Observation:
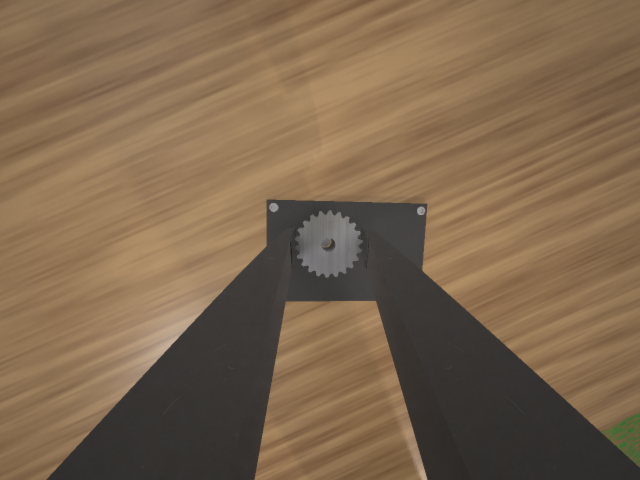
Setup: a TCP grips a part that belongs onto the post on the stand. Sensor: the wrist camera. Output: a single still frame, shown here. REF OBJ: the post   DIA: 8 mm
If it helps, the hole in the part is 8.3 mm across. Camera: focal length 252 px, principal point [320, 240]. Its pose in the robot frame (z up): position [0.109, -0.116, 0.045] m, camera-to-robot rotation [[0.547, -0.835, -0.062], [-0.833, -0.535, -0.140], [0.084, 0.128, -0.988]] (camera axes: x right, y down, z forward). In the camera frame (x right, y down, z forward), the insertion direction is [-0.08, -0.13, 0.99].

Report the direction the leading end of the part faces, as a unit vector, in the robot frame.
[0.06, -0.06, -1.00]

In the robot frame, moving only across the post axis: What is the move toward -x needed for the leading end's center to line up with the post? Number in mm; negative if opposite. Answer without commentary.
0.8

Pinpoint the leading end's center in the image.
[328, 242]

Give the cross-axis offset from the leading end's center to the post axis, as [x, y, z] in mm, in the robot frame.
[-0.8, 0.2, 0.0]

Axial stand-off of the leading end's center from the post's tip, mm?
Hard to tell from nearly end-on: probably 6 to 24 mm. A look from the side would help.

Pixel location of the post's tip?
[325, 241]

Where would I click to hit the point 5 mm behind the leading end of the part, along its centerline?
[328, 244]

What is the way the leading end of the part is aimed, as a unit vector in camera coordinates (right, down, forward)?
[0.00, -0.14, 0.99]

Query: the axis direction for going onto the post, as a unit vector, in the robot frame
[0.00, 0.00, -1.00]

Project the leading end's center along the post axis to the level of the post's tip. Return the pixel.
[326, 240]
